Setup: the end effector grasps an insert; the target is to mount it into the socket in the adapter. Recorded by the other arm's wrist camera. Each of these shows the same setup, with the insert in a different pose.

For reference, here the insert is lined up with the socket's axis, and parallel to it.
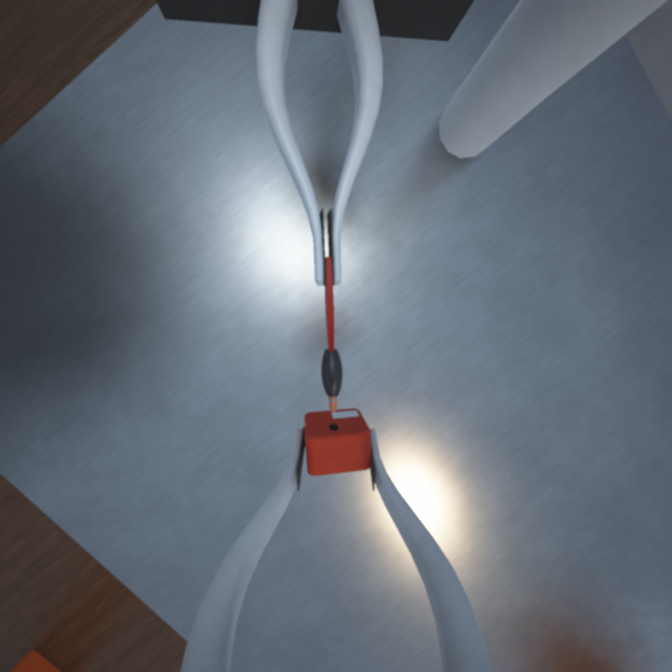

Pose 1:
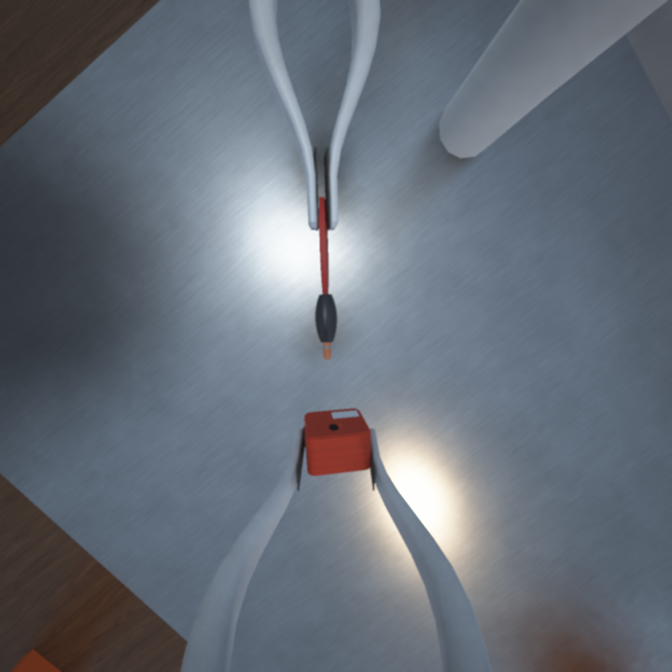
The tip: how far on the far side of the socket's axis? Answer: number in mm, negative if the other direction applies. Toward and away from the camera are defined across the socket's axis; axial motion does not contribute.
-1.0
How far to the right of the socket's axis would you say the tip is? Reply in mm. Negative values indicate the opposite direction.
-1.5
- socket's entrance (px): [333, 427]

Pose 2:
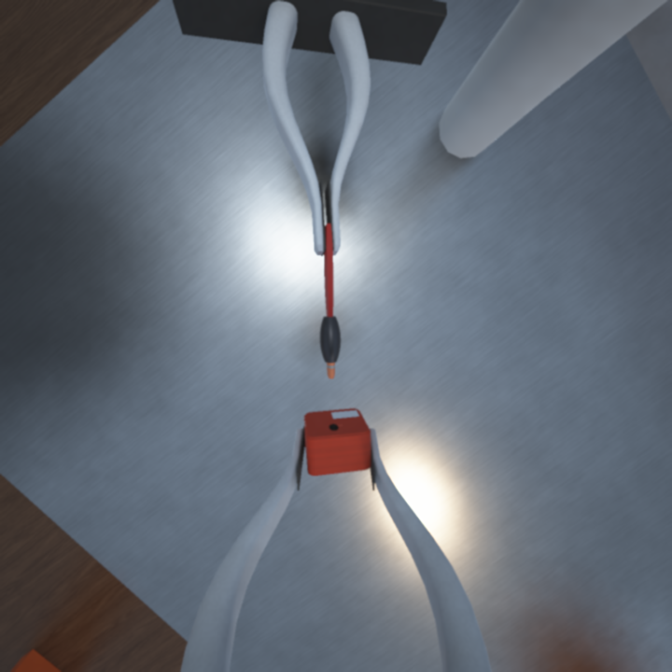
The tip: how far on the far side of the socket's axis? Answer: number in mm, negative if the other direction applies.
3.1
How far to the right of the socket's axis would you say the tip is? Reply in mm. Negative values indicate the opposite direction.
-0.4
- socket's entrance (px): [333, 427]

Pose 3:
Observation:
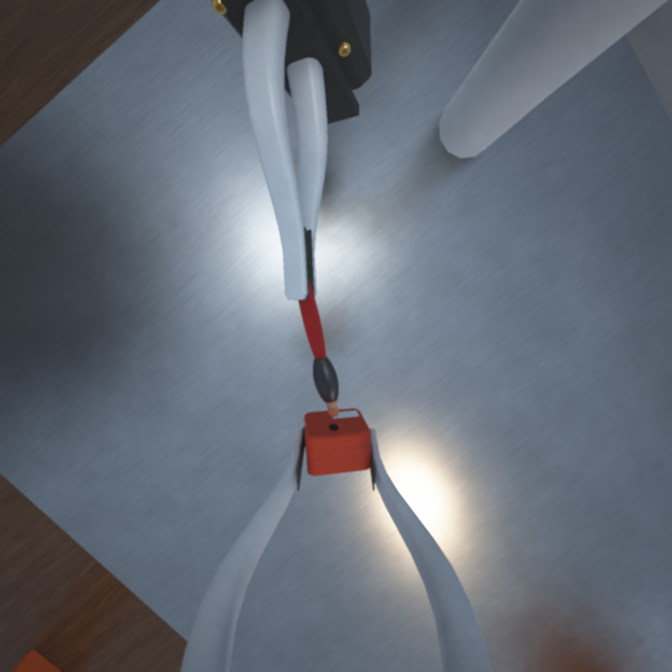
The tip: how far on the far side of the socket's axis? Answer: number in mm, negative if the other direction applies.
3.2
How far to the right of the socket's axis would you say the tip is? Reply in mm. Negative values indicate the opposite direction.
0.4
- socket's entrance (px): [333, 427]

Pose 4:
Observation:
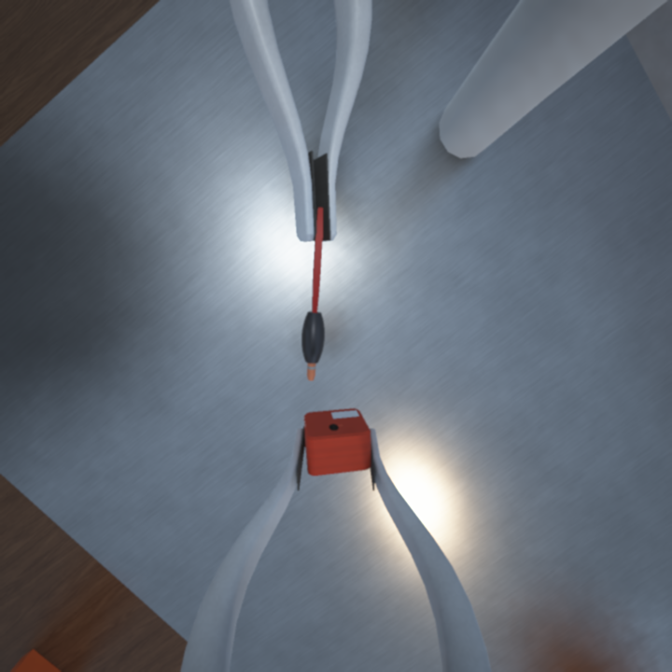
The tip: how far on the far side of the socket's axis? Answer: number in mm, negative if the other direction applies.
-7.1
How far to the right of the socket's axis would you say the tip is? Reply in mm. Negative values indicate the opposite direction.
-8.1
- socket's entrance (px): [333, 427]

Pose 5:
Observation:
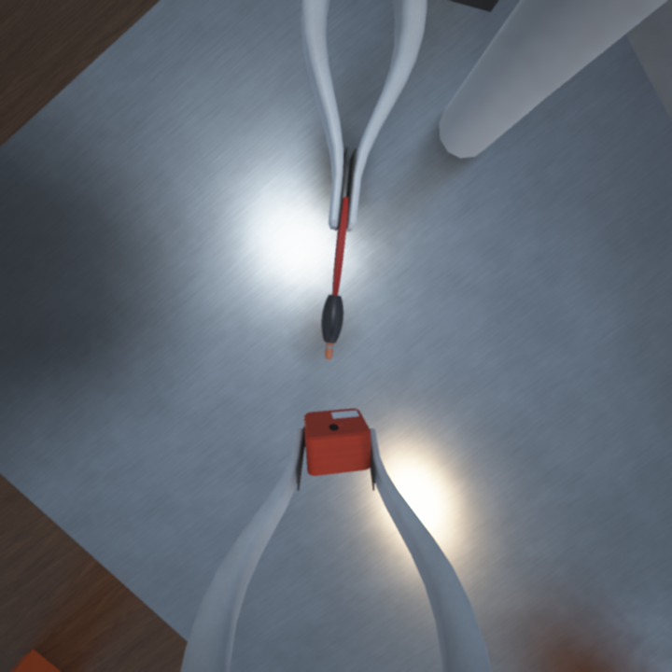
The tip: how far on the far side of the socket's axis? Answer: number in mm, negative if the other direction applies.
0.8
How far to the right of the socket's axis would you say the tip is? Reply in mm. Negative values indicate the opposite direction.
-1.2
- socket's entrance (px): [333, 427]

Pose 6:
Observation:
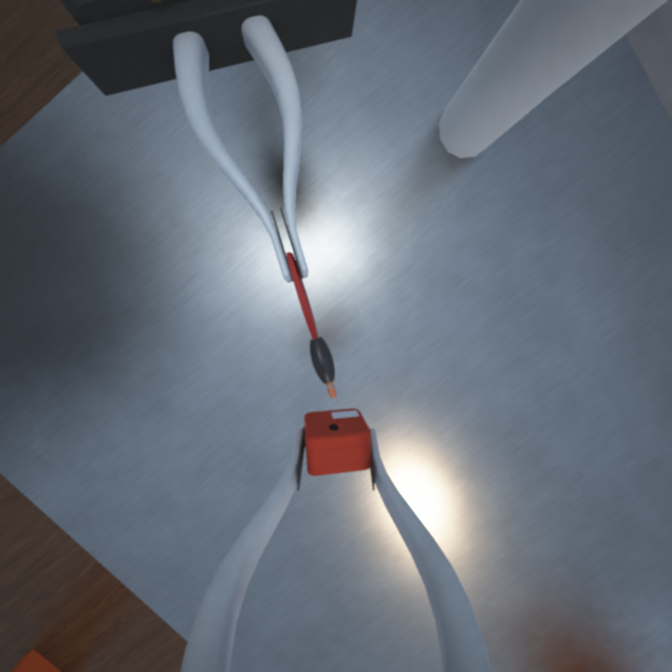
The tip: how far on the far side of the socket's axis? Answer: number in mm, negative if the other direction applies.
2.2
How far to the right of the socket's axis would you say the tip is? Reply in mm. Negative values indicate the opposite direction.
0.4
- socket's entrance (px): [333, 427]

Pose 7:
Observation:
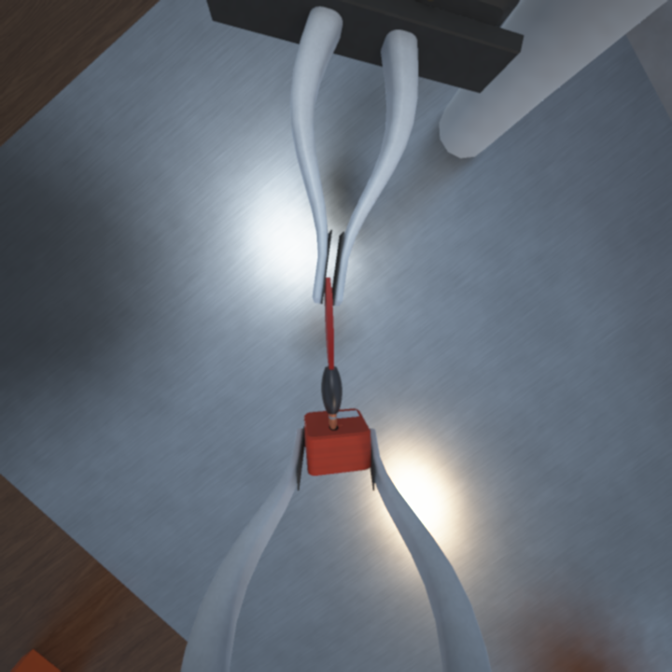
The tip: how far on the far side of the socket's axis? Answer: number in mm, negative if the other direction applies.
0.0
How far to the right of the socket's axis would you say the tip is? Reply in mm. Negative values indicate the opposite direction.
-0.3
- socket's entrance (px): [333, 427]
